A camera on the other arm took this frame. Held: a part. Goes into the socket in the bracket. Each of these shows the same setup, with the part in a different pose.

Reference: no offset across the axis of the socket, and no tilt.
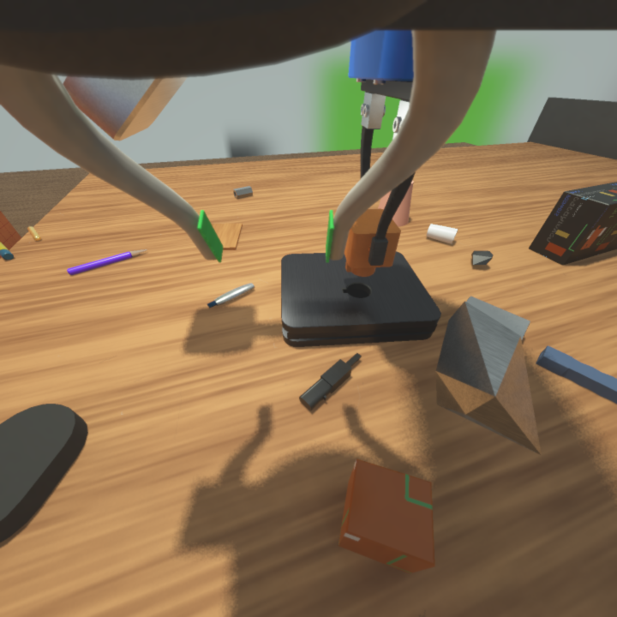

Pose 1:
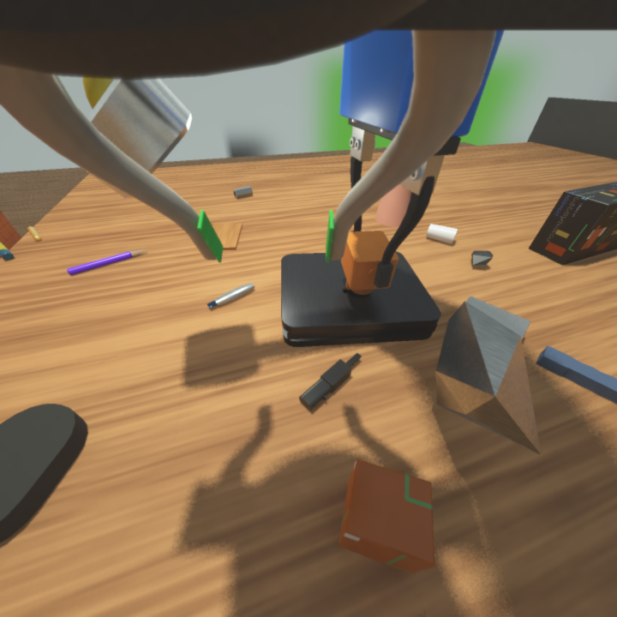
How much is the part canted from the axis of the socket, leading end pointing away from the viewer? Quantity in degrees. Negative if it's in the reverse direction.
4
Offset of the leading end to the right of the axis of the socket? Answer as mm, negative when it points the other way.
1.6
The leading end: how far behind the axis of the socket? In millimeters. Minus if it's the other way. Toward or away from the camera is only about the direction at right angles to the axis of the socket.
1.2
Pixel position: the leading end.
(361, 287)
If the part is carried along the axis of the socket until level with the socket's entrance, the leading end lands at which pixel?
(361, 289)
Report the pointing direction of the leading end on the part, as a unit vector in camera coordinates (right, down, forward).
[-0.01, 0.70, 0.71]
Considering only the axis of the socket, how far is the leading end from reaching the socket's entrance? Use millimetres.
2.1 mm
